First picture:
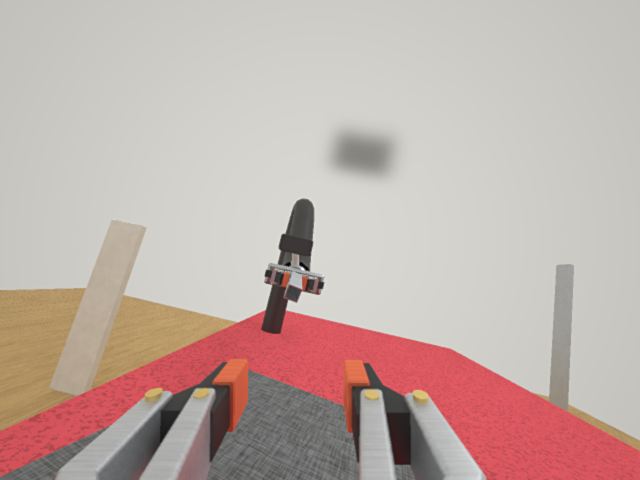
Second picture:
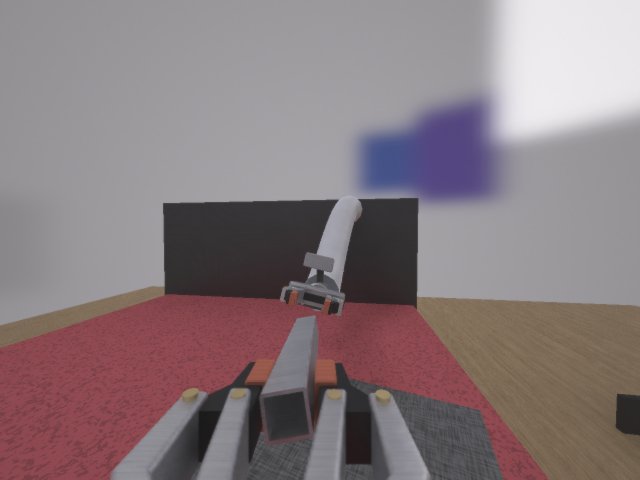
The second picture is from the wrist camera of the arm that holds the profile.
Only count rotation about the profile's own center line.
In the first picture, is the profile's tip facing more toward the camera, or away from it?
Toward

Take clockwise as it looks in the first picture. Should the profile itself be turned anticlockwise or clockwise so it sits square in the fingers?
Anticlockwise
